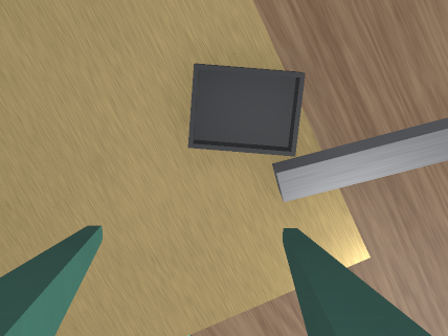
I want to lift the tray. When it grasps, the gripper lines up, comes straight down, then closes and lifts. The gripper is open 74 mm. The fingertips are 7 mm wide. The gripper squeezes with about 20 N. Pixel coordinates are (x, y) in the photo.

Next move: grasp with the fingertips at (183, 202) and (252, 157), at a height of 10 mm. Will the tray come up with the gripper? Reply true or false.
false
